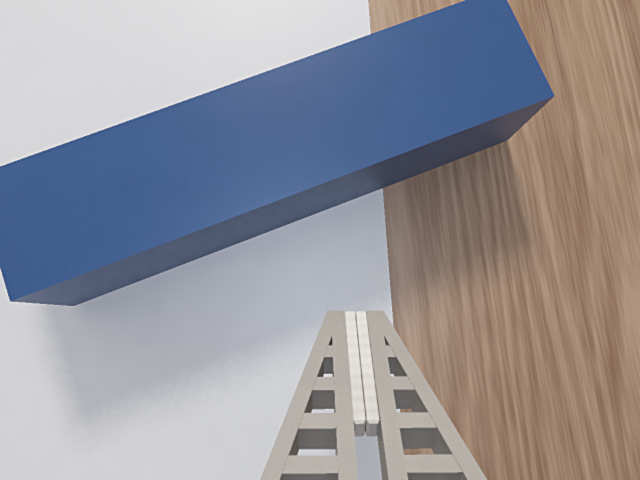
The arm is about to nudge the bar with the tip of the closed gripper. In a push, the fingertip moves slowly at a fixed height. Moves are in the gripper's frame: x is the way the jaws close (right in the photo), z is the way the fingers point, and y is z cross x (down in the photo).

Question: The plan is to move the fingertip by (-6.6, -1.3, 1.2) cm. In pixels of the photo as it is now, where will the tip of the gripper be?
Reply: (86, 246)

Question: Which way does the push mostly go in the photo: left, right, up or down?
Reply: left

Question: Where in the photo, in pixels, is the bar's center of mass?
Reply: (275, 156)

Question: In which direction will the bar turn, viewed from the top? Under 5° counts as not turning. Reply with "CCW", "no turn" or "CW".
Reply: CW
